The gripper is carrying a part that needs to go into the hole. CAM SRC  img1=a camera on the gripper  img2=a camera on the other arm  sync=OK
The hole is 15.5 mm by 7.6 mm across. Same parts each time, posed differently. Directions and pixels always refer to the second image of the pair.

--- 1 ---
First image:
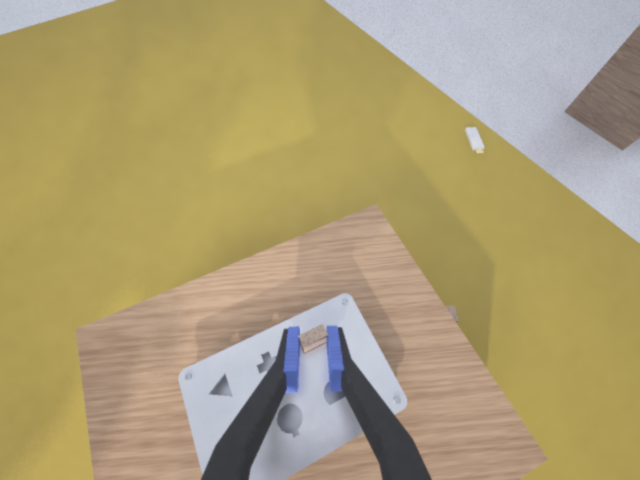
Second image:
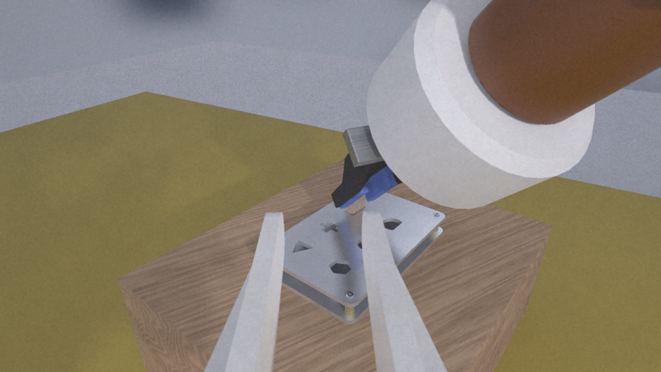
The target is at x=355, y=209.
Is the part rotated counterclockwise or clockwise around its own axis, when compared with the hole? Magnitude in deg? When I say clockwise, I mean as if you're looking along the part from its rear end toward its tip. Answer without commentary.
0.0°

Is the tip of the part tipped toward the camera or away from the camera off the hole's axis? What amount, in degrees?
Toward, 0.1°

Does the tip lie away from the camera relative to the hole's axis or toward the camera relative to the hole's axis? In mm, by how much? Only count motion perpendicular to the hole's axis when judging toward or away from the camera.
Toward, 0.1 mm

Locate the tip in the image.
x=355, y=208

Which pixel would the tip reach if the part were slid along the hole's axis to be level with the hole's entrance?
x=355, y=209

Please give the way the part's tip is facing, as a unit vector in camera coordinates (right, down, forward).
[-0.01, 0.88, 0.47]

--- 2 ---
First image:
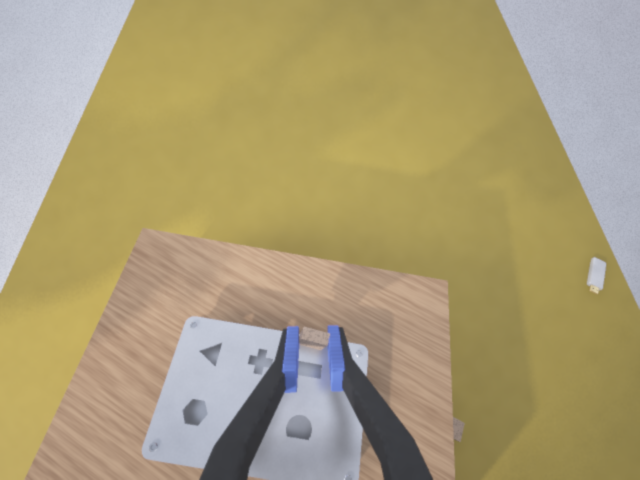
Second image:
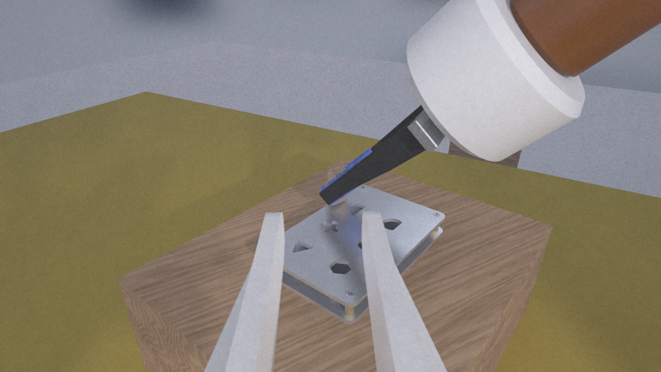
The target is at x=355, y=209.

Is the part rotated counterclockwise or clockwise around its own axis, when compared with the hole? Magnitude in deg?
Clockwise, 4.3°

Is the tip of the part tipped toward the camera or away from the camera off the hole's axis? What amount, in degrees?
Toward, 3.4°

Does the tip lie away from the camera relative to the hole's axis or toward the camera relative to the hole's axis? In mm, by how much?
Away, 7.7 mm

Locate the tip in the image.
x=336, y=200

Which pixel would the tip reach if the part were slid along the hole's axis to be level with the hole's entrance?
x=336, y=202

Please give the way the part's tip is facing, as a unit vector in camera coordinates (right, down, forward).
[-0.06, 0.90, 0.42]

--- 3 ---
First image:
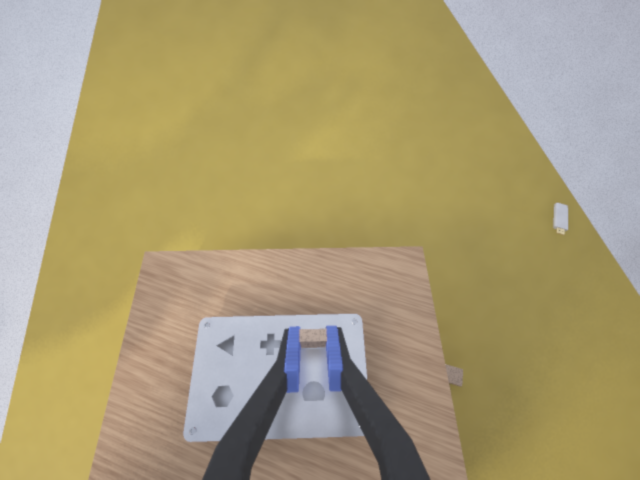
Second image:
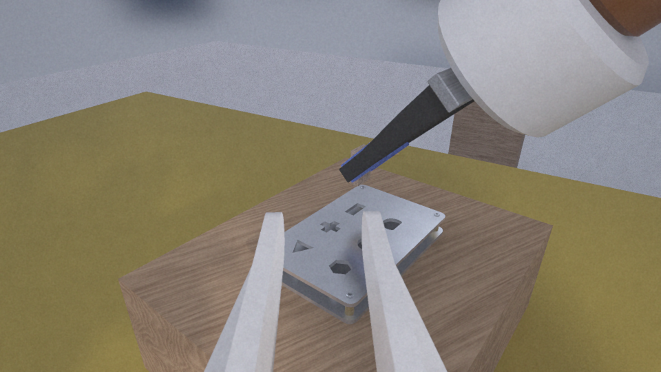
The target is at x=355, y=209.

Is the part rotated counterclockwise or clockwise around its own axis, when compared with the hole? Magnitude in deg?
0.0°

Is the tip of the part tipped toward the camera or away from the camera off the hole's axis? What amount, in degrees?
Toward, 0.5°

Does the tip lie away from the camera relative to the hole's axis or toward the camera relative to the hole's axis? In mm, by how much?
Toward, 1.2 mm

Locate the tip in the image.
x=360, y=181

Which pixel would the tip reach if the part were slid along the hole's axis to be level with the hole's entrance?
x=358, y=210

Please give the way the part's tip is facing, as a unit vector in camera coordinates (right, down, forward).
[0.00, 0.88, 0.47]

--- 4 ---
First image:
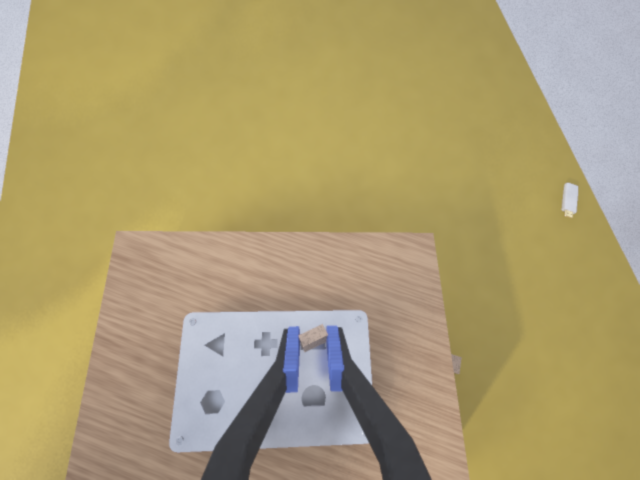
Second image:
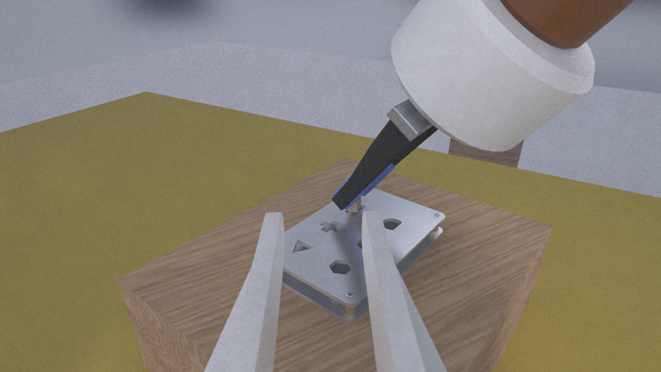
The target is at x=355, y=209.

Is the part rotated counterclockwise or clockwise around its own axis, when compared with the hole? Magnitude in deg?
Counterclockwise, 23.9°

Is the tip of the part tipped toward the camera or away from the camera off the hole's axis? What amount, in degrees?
Toward, 2.2°

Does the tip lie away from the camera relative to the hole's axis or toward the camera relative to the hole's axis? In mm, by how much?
Away, 0.2 mm

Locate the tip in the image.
x=355, y=206

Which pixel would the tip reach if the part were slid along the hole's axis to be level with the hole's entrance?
x=354, y=208

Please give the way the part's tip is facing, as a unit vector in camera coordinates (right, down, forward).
[0.14, 0.89, 0.43]

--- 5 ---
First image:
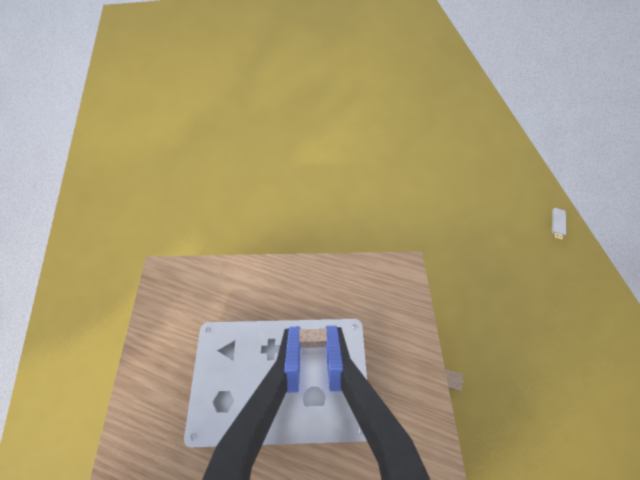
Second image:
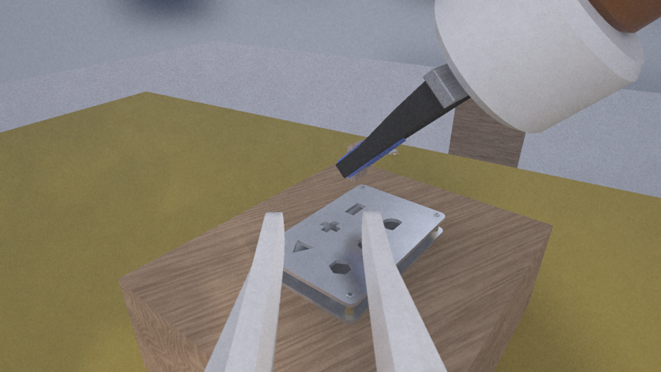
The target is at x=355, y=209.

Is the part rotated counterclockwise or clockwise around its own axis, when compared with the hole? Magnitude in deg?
0.0°

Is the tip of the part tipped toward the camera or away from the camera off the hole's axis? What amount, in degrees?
0.0°

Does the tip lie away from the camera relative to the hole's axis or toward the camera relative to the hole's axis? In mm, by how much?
0.0 mm

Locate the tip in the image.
x=356, y=176

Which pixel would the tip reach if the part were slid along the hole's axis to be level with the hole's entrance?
x=355, y=209

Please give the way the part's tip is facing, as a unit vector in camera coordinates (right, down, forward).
[-0.01, 0.88, 0.47]

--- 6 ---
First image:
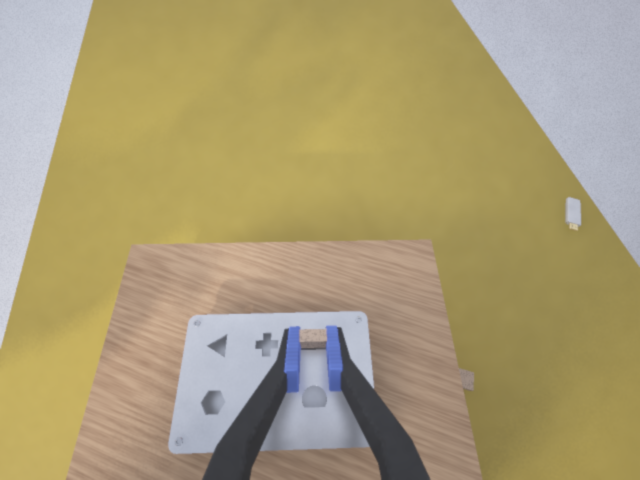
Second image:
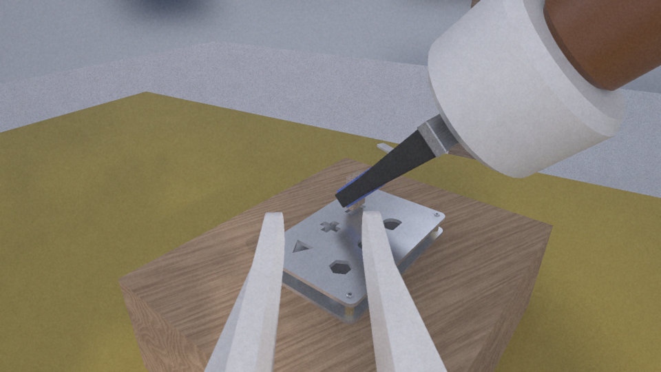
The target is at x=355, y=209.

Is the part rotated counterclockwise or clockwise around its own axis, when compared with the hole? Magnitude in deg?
0.0°

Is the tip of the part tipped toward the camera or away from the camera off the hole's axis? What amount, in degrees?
Away, 0.2°

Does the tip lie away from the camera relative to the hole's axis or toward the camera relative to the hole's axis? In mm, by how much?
0.0 mm

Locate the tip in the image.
x=355, y=205

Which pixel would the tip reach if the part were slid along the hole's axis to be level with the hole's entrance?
x=355, y=209

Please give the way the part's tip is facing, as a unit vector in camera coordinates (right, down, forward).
[-0.01, 0.88, 0.48]
